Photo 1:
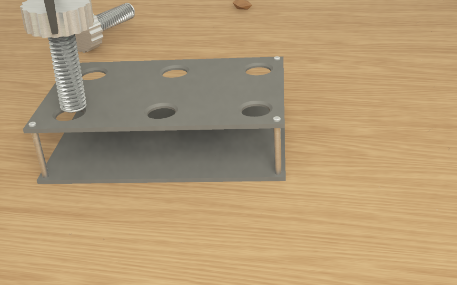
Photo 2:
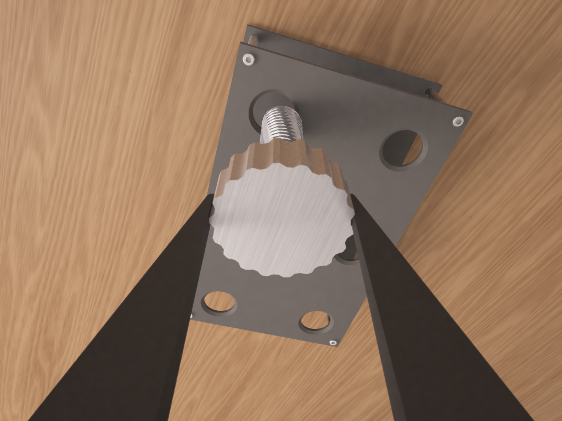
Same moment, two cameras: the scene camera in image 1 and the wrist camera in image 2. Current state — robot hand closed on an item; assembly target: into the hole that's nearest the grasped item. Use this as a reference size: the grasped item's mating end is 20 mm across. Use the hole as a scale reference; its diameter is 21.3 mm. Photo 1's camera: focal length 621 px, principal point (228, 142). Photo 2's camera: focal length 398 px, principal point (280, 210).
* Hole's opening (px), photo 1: (69, 112)
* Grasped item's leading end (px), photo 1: (73, 107)
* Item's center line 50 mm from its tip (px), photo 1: (63, 45)
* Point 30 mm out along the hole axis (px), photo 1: (61, 76)
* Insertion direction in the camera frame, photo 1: [0.06, 0.86, 0.51]
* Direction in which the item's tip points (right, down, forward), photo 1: [0.02, 0.86, 0.51]
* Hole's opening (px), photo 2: (273, 114)
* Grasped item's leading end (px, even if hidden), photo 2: (281, 123)
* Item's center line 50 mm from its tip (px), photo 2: (281, 176)
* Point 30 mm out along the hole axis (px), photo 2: (272, 139)
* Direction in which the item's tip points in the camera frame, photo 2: [0.00, -0.59, 0.80]
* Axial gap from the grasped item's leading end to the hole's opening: 2.4 mm
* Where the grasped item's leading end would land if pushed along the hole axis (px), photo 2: (281, 121)
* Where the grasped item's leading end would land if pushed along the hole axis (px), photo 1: (74, 109)
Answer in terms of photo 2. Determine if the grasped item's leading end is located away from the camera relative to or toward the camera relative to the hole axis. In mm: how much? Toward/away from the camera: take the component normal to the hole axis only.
Away, 3.6 mm
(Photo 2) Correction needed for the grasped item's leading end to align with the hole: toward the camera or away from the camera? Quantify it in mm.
Toward, 3.6 mm
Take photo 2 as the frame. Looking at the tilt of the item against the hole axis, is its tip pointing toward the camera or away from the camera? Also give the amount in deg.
Toward, 2°
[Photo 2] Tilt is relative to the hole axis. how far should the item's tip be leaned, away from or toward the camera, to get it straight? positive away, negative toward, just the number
+2°
